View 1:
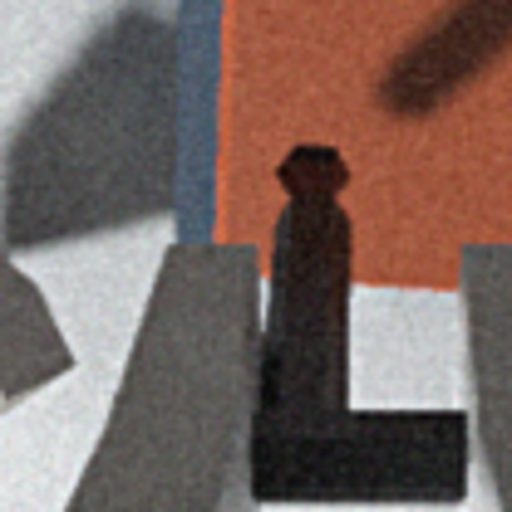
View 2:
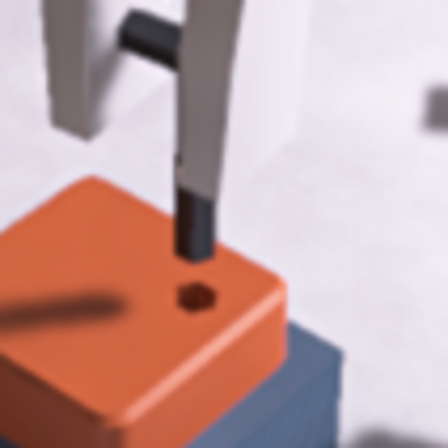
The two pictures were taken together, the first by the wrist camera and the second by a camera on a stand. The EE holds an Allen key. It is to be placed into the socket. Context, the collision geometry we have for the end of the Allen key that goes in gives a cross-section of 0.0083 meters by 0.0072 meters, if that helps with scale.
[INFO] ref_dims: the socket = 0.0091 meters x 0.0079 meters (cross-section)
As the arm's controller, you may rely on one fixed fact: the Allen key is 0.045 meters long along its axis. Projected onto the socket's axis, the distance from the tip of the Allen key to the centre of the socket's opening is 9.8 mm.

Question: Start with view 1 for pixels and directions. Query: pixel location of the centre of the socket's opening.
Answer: x=313, y=174

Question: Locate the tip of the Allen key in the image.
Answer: x=313, y=219

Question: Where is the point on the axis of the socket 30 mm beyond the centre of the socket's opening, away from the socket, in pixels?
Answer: x=306, y=324

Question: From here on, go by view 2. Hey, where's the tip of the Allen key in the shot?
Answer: x=194, y=251

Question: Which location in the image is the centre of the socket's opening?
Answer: x=194, y=297

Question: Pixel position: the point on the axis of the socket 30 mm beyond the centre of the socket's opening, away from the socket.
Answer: x=197, y=157

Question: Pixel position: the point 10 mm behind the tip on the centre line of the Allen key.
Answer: x=195, y=205

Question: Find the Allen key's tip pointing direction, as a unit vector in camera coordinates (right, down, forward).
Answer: [-0.03, 0.89, 0.46]

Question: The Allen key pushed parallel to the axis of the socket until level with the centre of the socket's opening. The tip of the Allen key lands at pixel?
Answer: x=193, y=296

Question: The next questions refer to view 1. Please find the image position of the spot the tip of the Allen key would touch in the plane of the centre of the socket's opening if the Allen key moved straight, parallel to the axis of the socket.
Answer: x=315, y=174
